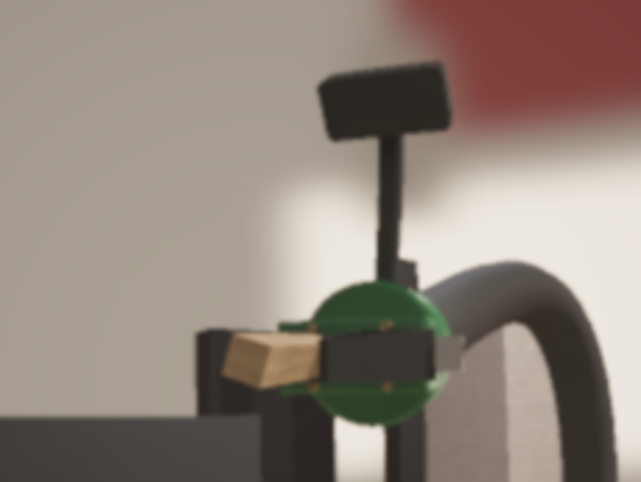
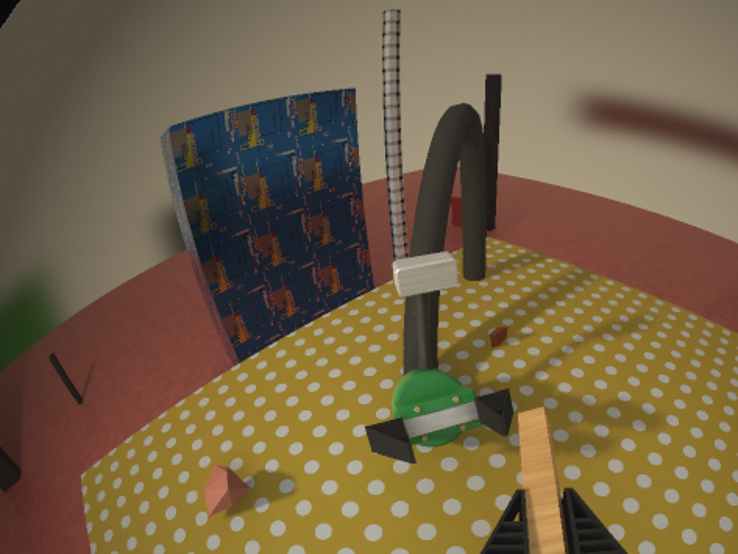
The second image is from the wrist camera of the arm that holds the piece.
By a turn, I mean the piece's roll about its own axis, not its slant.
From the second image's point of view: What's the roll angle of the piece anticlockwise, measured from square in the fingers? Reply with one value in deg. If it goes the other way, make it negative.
19
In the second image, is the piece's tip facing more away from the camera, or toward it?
Away
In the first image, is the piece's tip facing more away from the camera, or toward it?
Toward
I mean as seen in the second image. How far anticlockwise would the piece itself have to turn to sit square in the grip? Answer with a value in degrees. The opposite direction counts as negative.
-19
